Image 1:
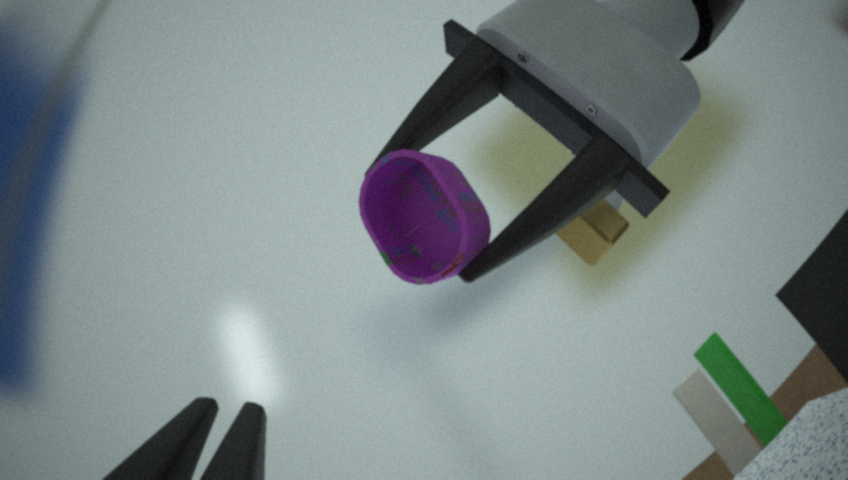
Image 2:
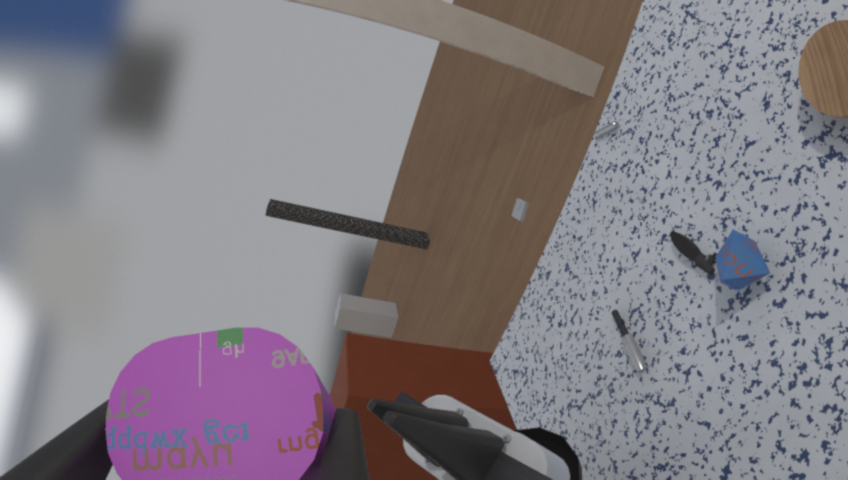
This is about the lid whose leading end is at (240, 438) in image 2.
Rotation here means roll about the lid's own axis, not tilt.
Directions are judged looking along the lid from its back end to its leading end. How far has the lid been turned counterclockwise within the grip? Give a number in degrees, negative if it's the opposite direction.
13
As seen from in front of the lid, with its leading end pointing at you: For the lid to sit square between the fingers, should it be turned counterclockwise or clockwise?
Counterclockwise
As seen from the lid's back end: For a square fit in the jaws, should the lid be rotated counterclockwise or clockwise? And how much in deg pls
13 deg clockwise
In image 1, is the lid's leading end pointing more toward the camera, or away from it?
Toward
